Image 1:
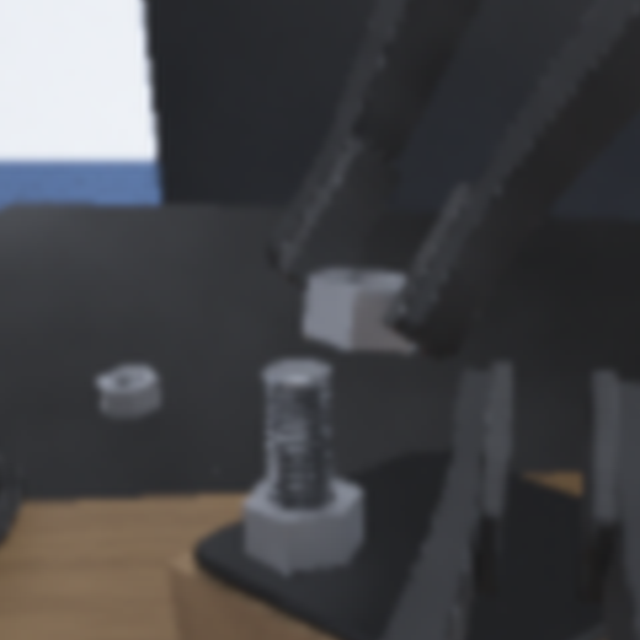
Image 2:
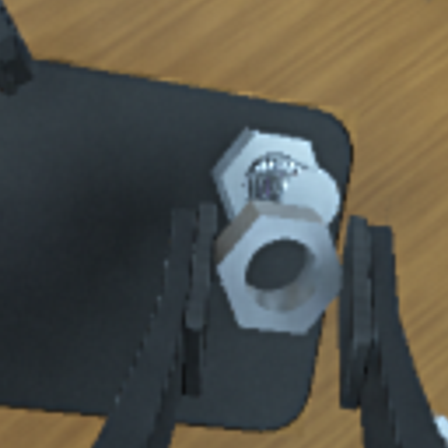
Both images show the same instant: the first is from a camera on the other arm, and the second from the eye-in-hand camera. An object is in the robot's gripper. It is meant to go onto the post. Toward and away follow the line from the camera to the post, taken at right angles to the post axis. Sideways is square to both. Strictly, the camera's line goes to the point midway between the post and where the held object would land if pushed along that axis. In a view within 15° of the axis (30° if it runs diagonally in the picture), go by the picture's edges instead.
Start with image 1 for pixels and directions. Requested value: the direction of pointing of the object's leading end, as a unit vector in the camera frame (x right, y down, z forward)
[-0.13, 0.97, 0.20]
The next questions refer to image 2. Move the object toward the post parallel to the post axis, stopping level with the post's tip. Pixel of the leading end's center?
[264, 251]
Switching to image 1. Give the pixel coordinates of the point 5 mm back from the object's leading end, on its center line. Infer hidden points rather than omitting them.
[367, 304]
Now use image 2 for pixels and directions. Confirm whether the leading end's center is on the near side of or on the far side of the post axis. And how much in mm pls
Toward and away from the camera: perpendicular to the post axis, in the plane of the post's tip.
2.5 mm to the near side
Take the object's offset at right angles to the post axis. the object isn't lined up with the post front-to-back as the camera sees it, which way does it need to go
back, away from the camera
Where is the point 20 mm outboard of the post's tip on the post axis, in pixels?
[355, 221]
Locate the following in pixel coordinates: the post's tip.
[310, 200]
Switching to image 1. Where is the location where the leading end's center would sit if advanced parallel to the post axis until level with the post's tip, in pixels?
[364, 364]
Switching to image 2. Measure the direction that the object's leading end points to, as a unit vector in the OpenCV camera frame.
[-0.15, -0.24, 0.96]
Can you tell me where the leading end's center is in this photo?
[271, 256]
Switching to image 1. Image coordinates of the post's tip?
[296, 369]
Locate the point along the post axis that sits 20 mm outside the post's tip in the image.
[291, 235]
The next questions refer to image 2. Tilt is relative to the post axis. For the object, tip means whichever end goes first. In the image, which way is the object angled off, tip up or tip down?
Tip up
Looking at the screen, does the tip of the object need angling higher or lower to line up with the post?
Lower
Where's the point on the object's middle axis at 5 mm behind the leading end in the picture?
[277, 267]
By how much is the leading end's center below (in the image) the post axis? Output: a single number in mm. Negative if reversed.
9.9
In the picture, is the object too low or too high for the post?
It's too low in the picture.
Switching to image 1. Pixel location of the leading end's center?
[363, 338]
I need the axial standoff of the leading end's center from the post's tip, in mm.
4.1
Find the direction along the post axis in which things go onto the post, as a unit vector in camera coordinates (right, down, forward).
[-0.01, 0.96, 0.28]
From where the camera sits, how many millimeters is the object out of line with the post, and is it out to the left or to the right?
10.1 mm, to the right
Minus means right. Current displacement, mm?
-10.1 mm
